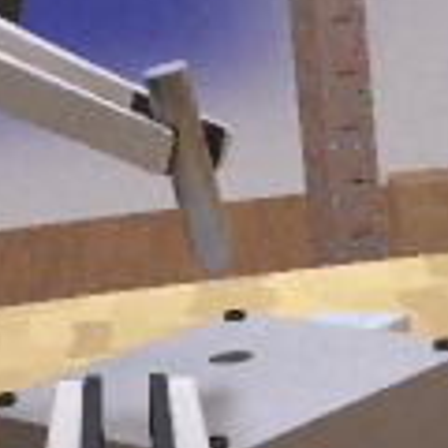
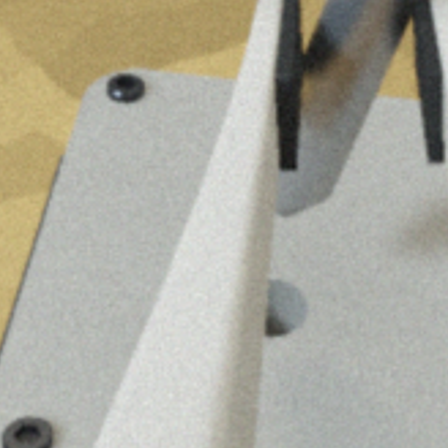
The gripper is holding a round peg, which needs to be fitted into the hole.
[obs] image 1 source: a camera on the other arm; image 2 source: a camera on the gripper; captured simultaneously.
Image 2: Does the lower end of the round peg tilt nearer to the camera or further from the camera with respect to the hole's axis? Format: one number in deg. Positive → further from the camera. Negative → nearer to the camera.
-0.1

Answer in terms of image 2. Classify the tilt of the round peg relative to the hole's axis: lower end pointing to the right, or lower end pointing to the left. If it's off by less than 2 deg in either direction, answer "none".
left

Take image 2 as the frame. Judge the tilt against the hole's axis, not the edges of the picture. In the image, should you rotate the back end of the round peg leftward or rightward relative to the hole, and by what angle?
Leftward, 11.2°
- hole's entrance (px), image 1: [231, 357]
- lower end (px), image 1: [217, 270]
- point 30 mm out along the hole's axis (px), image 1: [215, 217]
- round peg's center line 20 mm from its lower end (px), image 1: [193, 180]
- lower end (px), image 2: [283, 208]
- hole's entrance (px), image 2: [269, 307]
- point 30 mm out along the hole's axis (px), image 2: [292, 131]
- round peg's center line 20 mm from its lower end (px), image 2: [336, 85]
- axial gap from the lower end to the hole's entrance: 18.7 mm
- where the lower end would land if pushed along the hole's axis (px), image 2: [270, 314]
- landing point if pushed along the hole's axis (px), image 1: [227, 357]

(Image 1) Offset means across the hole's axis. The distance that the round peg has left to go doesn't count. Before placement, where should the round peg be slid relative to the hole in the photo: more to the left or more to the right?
It should be slid more to the right.

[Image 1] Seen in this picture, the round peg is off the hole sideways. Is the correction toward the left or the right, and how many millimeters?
Toward the right, 0.8 mm

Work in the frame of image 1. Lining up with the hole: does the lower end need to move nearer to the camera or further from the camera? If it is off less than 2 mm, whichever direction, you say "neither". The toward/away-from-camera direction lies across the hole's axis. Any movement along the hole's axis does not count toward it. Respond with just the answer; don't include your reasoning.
neither

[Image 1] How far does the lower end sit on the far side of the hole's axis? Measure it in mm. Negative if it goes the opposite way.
0.7

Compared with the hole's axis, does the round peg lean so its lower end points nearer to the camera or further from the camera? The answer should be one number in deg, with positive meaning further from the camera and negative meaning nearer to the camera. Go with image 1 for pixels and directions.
7.8

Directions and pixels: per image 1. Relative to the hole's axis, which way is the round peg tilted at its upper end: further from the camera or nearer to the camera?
nearer
